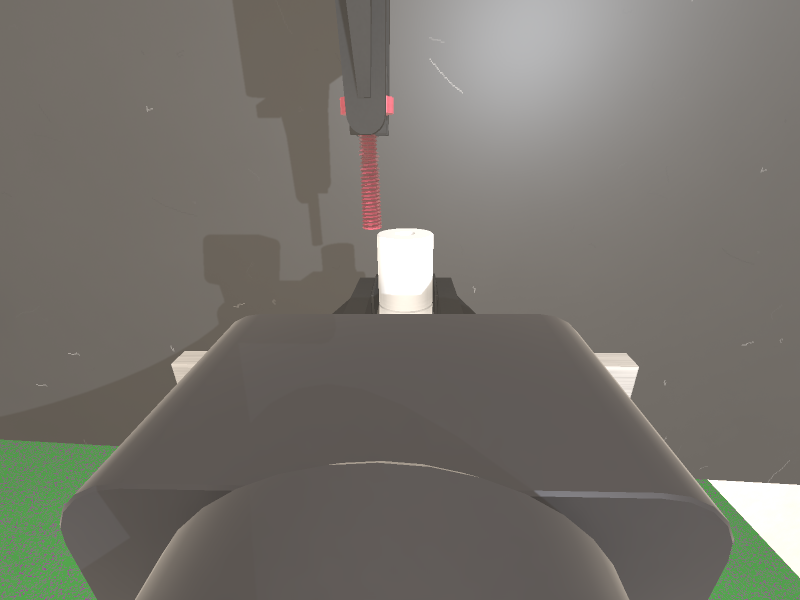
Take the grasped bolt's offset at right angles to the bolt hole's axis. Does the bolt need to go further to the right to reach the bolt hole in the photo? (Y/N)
Y

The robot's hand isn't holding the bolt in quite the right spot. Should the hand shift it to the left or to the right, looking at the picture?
It should shift it to the right.

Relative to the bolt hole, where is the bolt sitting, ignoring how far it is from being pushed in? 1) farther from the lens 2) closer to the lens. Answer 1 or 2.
2

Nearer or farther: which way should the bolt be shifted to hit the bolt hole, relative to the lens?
Farther
